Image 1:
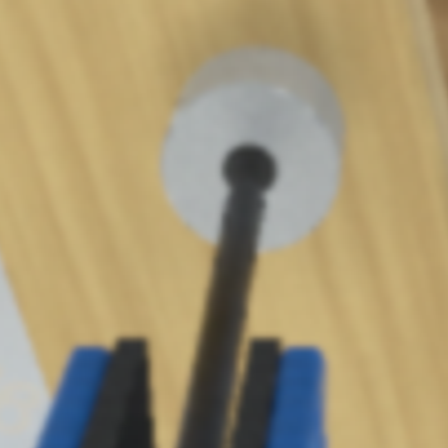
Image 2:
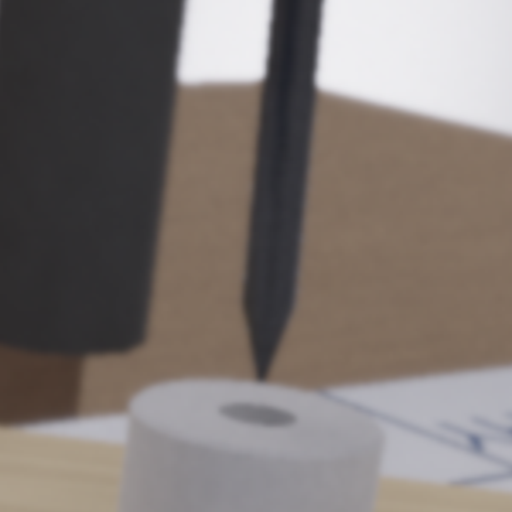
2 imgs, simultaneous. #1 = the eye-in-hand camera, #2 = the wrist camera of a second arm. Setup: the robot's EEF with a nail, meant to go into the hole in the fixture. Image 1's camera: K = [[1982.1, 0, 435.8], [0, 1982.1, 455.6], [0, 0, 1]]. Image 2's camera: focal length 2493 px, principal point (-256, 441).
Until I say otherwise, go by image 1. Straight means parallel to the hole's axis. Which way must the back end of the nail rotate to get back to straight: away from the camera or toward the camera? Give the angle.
Toward the camera, 1.9°
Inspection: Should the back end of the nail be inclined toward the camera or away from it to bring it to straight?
The back end should be inclined 1.9° toward the camera.
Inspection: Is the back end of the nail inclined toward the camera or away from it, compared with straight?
The back end is inclined 1.9° away from the camera.
